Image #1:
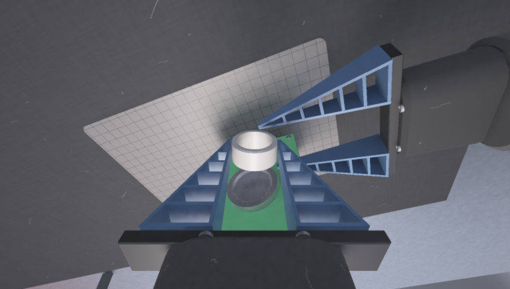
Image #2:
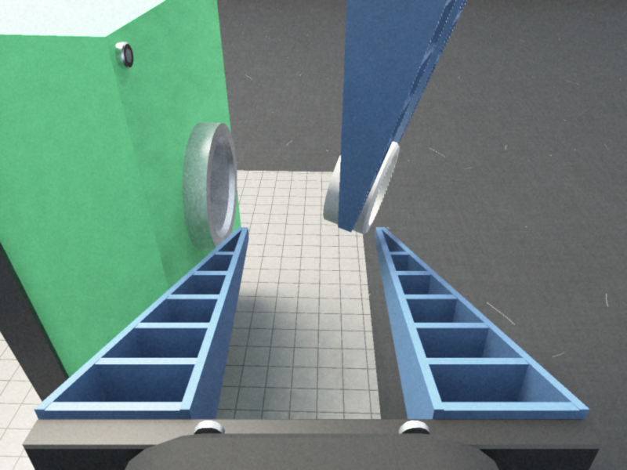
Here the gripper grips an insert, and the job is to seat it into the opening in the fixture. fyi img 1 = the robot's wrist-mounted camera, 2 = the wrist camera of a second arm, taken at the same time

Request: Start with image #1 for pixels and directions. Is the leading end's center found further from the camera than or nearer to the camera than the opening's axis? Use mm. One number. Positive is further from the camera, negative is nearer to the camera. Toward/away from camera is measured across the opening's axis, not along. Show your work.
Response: Image #1: leading end at (254, 157), opening at (251, 183)
Image #2: leading end at (341, 175), opening at (223, 187)
Let g be the gap along the axis, d the offset away from image #1's camera, and s the offset to the right in image #1
s ≈ 11.1 mm
In image #1 it looks 15.4 mm out along the axis: 0.67 g + 0.74 d - 0.03 s = 15.4
In image #2 it looks 38.7 mm out along the axis: 0.97 g + 0.18 d - 0.16 s = 38.7
Solving: g = 45.4 mm, d = -19.9 mm
Final answer: -19.9
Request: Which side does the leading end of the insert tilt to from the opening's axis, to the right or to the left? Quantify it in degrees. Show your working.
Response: Leading end at (254, 157)
10 mm back along its center line: (254, 145)
If it were straight, that would be at (250, 147)
The difference has a component of 4.9 px to the right
At about 1.45 px/mm, that's 4.9 / 1.45 = 3.4 mm
Its rear end leans asin(3.4 / 10) = 20° that way, so its leading end points to the left
Final answer: 20° left
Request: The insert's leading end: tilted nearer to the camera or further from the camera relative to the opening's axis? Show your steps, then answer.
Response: Leading end at (254, 157)
10 mm back along its center line: (254, 145)
If it were straight, that would be at (250, 147)
The difference has a component of 0.8 px further from the camera
At about 0.92 px/mm, that's 0.8 / 0.92 = 0.9 mm
Its rear end leans asin(0.9 / 10) = 5° that way, so its leading end points nearer to the camera
Final answer: nearer
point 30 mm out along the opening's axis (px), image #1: (240, 161)
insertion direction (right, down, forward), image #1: [0.30, 0.71, 0.64]
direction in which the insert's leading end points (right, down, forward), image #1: [0.00, 0.86, 0.52]
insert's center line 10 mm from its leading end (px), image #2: (369, 185)
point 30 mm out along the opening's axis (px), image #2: (300, 190)
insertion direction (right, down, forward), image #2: [-1.00, -0.04, 0.05]
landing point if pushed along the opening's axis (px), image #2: (208, 170)
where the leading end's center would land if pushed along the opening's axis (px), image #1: (270, 194)
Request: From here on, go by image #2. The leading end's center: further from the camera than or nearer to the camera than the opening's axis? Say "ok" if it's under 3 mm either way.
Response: nearer
